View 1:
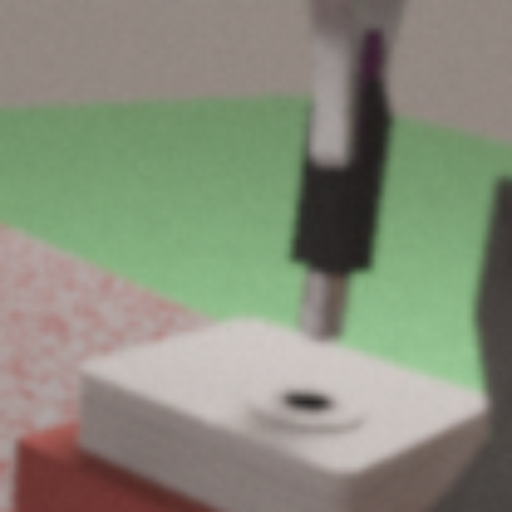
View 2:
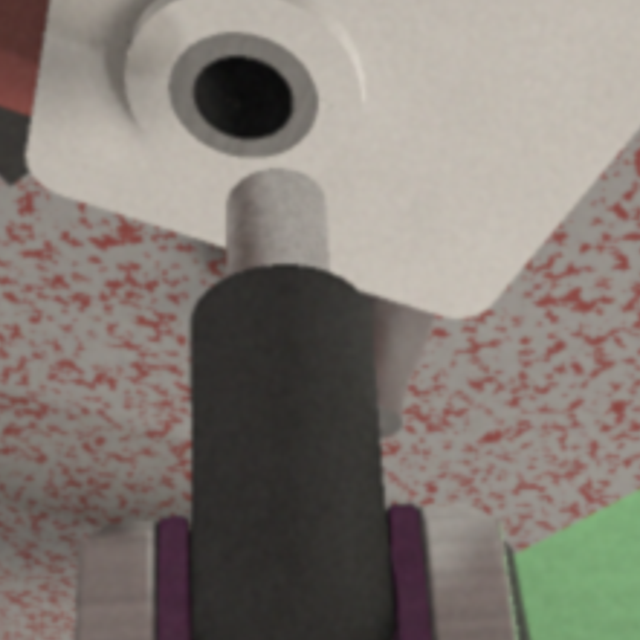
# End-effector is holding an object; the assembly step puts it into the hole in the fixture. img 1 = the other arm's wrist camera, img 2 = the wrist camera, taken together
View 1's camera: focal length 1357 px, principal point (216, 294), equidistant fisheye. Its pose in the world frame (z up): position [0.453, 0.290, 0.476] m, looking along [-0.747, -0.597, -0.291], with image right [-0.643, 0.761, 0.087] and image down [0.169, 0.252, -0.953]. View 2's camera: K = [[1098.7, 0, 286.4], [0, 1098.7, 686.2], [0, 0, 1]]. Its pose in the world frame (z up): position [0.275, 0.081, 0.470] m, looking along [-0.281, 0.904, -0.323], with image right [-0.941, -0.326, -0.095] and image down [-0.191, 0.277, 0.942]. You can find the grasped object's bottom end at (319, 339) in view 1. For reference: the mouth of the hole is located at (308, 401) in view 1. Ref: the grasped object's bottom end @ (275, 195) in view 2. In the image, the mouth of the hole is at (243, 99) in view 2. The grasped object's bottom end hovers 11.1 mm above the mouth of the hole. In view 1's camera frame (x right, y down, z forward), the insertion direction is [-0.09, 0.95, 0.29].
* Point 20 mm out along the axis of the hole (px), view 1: (320, 298)
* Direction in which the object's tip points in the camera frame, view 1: [-0.12, 0.98, 0.17]
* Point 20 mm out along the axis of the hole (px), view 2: (218, 276)
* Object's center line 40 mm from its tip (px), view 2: (292, 609)
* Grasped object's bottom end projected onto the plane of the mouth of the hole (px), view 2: (287, 99)
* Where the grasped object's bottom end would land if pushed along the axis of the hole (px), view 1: (313, 394)
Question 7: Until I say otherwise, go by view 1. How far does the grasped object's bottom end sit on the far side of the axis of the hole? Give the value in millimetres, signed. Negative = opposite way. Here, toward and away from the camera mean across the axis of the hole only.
+4.0
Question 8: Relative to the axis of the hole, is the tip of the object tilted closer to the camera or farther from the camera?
Closer
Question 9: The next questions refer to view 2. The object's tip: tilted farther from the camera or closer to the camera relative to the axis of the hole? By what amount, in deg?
Farther, 1°
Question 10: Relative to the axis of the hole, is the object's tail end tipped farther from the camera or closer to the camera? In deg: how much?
Closer, 1°
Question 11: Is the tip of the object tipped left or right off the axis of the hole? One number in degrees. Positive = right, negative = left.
-7
